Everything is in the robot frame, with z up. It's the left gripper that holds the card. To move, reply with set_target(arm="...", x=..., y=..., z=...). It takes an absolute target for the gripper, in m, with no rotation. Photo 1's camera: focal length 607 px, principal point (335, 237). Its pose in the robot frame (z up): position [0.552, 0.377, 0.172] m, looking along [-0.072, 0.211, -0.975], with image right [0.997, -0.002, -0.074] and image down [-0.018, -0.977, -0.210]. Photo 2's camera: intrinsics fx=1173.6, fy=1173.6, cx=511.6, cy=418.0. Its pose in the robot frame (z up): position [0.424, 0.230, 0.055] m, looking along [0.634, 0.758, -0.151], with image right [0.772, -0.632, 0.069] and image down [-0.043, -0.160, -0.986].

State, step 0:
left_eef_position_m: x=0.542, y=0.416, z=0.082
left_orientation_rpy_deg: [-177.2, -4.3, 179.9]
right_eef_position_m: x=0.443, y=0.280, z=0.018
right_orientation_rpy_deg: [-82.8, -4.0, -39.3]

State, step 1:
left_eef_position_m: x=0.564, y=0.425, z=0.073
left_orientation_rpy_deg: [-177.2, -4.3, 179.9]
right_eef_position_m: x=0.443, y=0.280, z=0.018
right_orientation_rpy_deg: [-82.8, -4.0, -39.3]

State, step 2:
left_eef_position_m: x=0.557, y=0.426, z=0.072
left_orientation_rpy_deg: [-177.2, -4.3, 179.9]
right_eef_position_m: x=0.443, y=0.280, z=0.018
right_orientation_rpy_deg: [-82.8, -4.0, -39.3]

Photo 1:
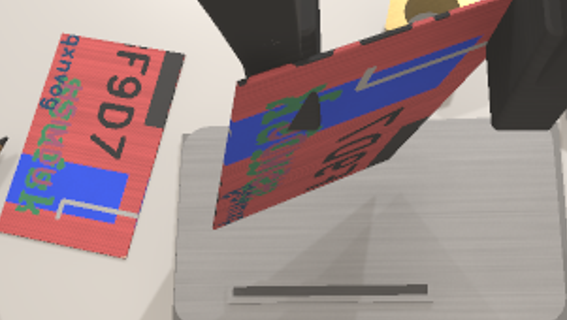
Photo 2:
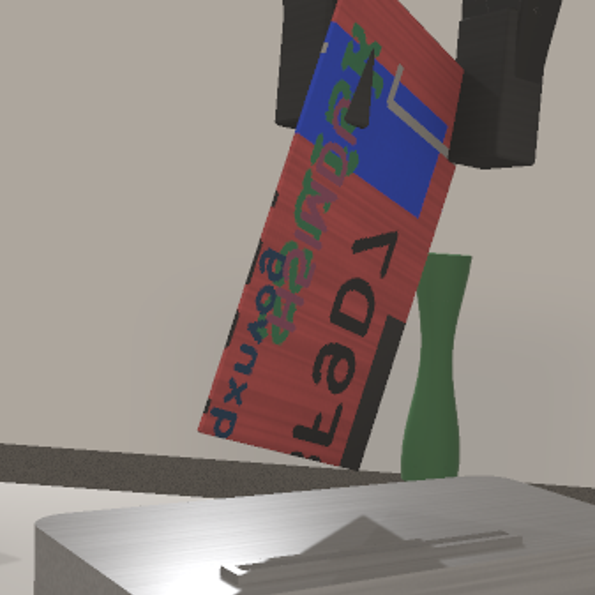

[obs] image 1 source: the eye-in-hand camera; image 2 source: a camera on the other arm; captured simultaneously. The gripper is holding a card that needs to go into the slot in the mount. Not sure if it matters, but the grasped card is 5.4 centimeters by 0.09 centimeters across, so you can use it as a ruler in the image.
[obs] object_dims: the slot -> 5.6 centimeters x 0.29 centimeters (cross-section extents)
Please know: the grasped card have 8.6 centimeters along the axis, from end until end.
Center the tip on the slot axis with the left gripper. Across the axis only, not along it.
set_target(arm="left", x=0.563, y=0.400, z=0.072)

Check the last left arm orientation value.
[-177.2, -4.3, 179.9]

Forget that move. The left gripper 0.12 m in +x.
set_target(arm="left", x=0.677, y=0.426, z=0.072)

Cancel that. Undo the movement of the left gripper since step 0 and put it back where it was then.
set_target(arm="left", x=0.542, y=0.416, z=0.082)
